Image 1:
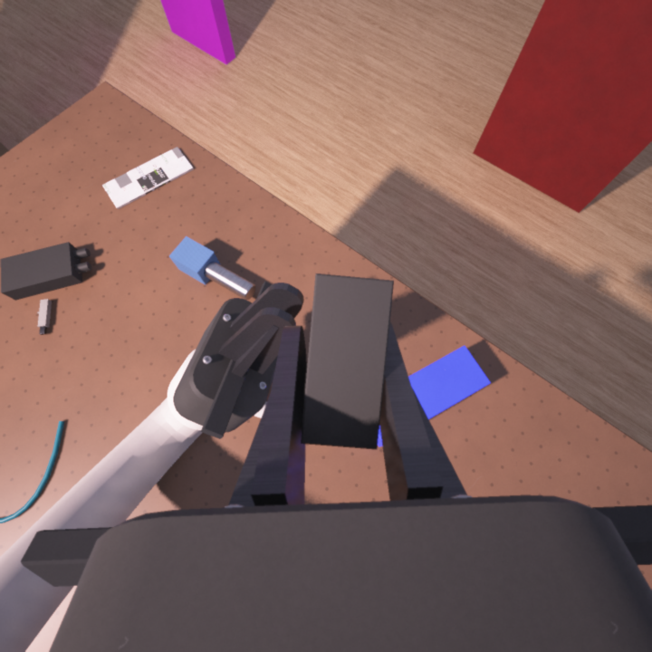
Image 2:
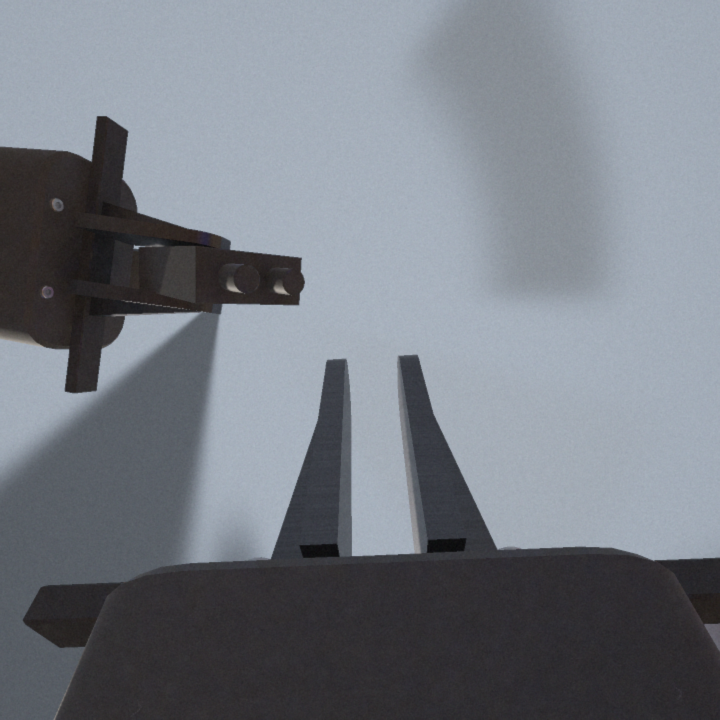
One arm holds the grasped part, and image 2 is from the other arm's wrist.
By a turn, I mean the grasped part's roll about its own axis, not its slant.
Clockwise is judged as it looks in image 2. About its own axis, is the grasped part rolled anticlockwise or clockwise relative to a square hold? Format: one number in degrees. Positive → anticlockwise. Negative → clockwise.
8

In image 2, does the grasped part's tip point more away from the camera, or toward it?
toward

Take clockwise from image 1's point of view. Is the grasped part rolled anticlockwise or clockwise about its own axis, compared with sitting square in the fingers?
clockwise
